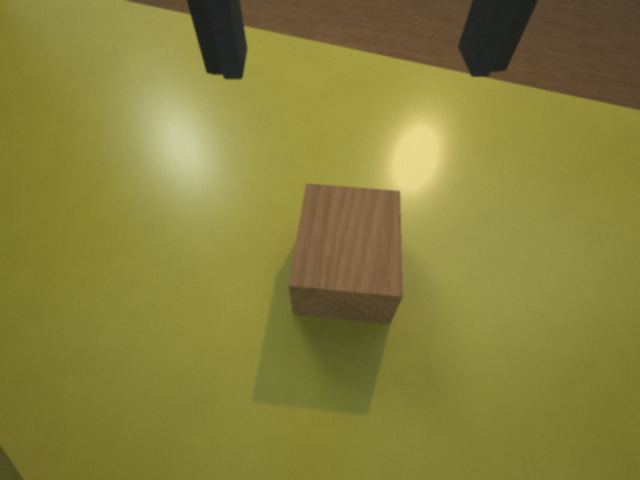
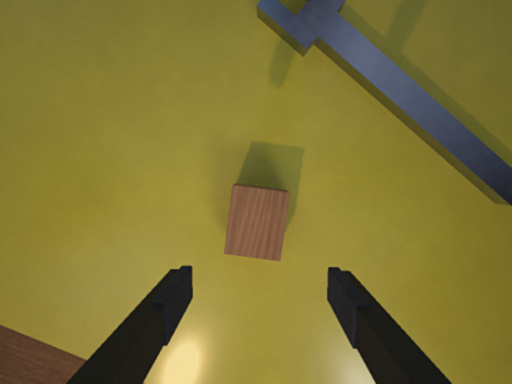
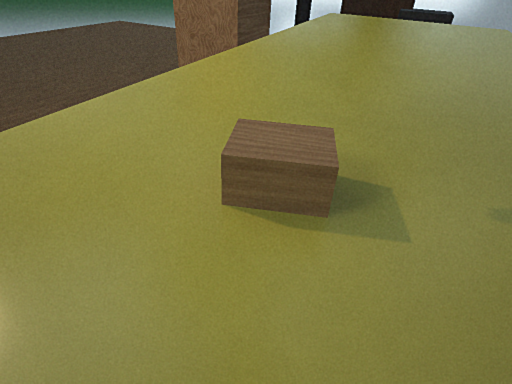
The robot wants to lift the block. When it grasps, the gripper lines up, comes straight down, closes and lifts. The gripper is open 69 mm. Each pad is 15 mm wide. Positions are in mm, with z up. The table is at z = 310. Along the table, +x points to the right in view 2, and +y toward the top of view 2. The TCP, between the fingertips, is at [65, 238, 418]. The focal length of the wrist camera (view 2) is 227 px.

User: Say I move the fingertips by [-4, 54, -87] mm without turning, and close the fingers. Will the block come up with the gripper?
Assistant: No

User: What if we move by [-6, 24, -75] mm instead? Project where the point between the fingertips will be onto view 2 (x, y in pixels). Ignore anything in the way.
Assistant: [252, 210]

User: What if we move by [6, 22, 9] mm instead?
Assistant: [273, 245]
